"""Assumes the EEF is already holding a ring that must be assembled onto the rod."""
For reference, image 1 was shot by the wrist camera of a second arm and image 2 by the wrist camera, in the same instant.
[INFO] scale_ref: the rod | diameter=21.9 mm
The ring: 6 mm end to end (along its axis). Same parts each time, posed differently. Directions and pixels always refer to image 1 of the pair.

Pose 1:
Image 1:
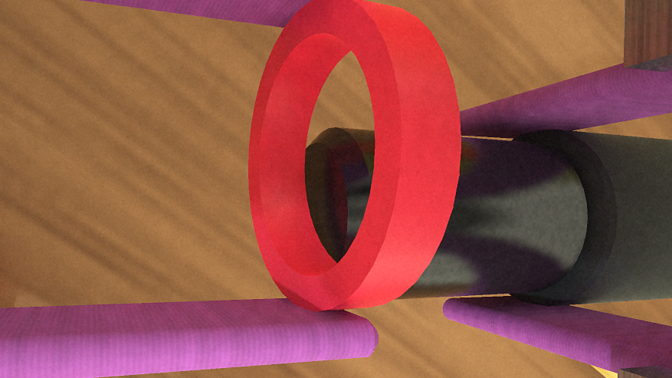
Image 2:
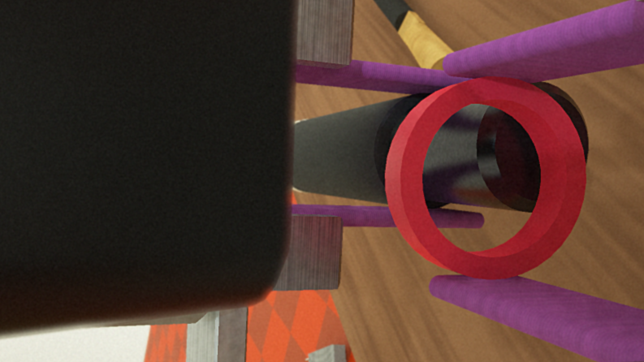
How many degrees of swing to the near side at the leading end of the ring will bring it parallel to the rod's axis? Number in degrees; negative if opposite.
+4
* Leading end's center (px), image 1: (357, 159)
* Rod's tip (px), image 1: (313, 214)

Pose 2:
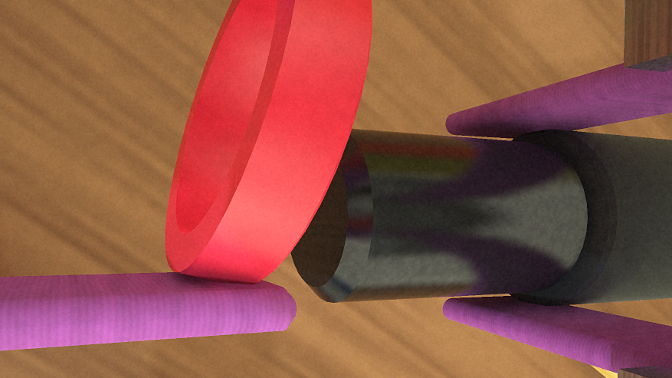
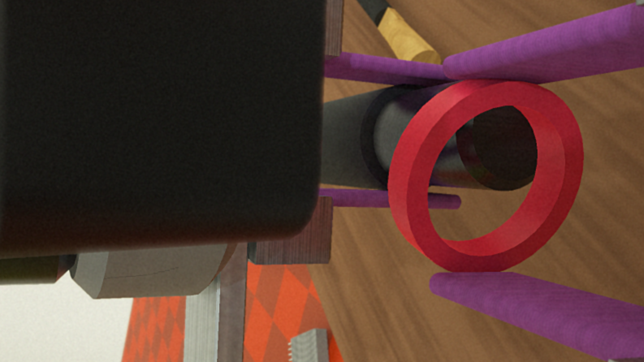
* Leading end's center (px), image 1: (281, 127)
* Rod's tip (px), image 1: (313, 214)

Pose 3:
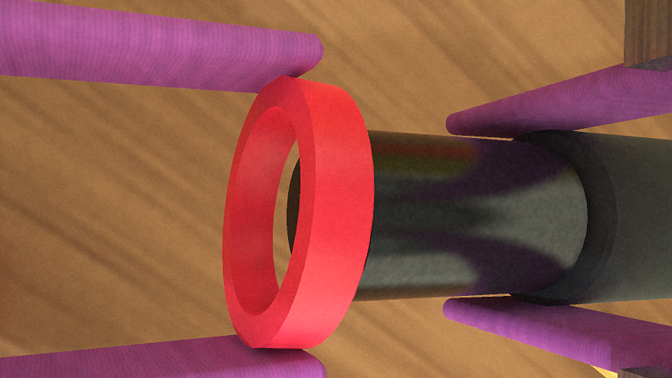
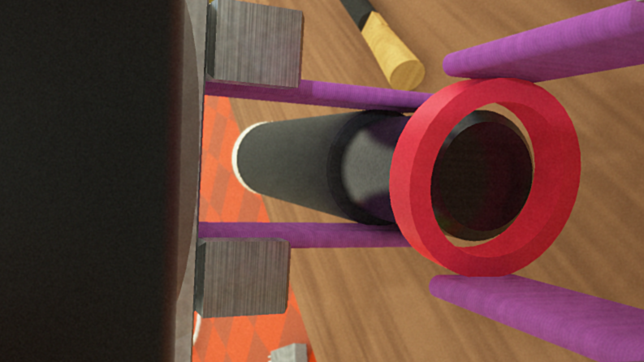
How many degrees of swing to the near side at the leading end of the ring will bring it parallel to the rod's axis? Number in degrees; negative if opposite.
-1
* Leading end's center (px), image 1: (308, 216)
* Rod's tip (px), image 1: (313, 214)

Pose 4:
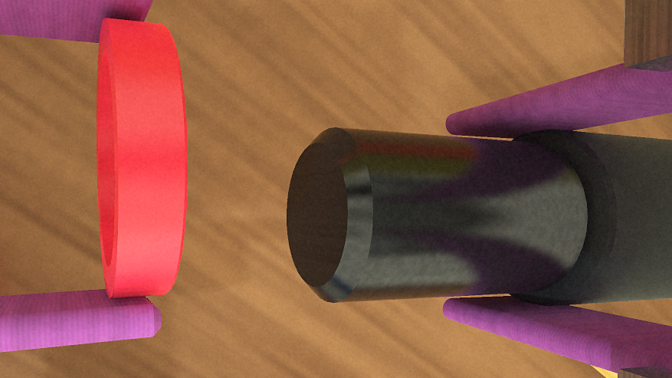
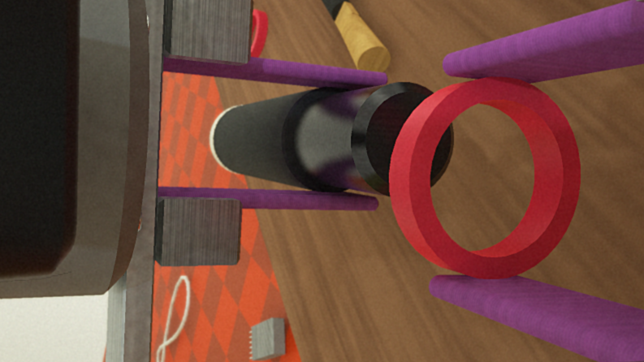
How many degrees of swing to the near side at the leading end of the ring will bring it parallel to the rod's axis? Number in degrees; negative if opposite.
0
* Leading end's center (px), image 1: (160, 162)
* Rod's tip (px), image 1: (313, 214)

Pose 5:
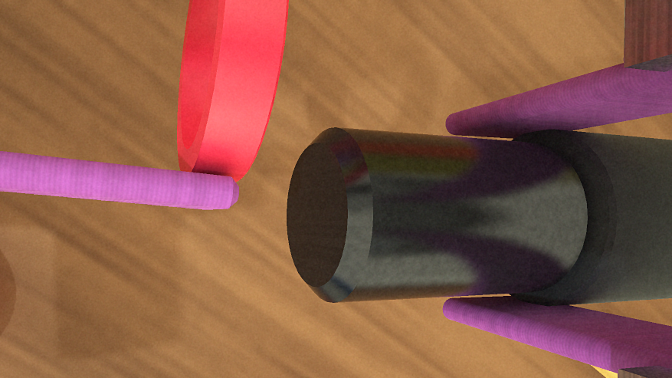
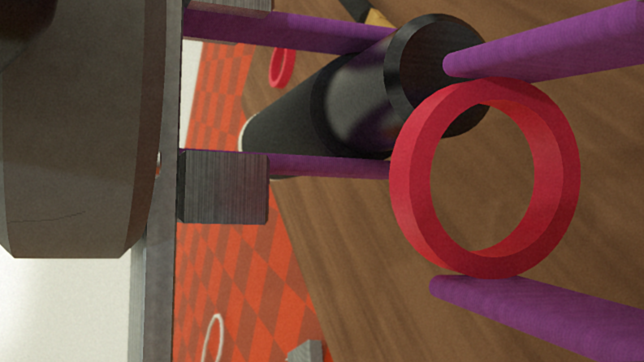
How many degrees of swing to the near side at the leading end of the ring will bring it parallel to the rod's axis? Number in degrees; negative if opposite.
-4
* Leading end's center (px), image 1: (248, 57)
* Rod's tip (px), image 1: (313, 214)

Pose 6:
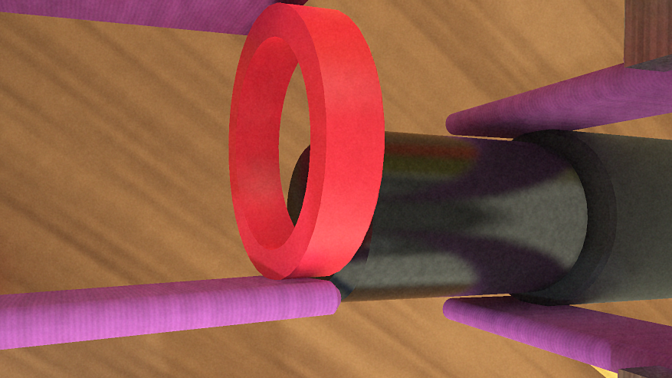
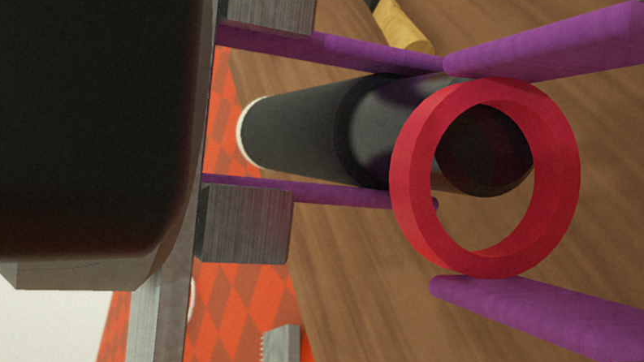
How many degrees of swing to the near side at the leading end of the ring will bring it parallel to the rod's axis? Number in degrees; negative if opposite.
0
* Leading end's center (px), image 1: (315, 146)
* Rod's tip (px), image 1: (313, 214)
